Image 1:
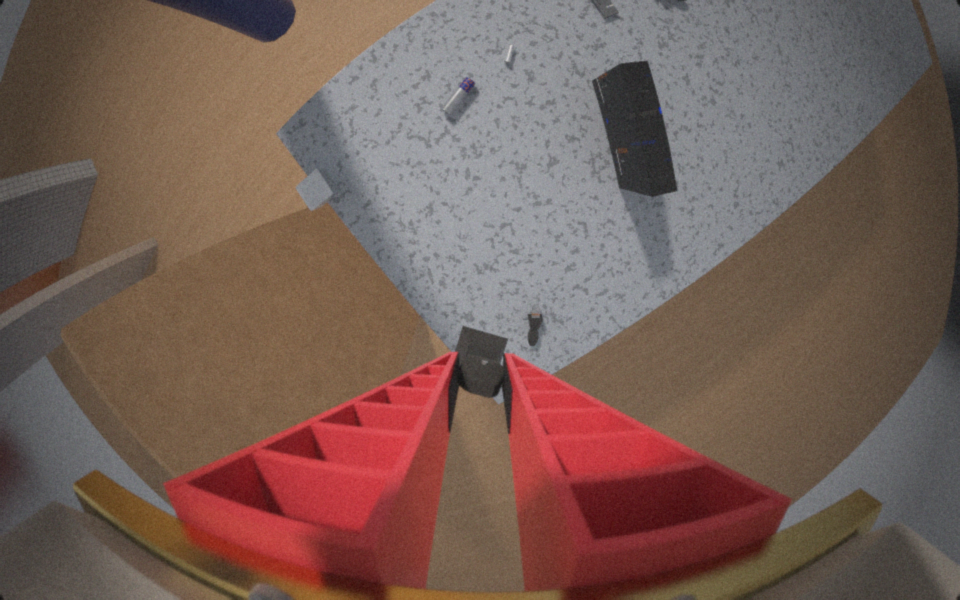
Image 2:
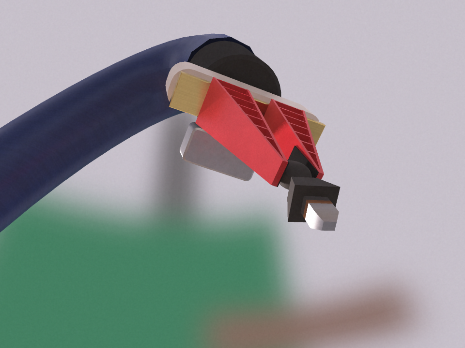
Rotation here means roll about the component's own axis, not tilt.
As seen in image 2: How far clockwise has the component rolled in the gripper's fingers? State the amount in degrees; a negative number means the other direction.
-15
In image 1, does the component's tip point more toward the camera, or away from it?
away
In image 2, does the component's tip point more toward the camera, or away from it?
toward
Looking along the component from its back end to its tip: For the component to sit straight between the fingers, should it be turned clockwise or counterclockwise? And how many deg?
counterclockwise, 15°
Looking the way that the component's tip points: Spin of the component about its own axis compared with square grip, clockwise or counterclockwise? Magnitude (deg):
clockwise, 15°
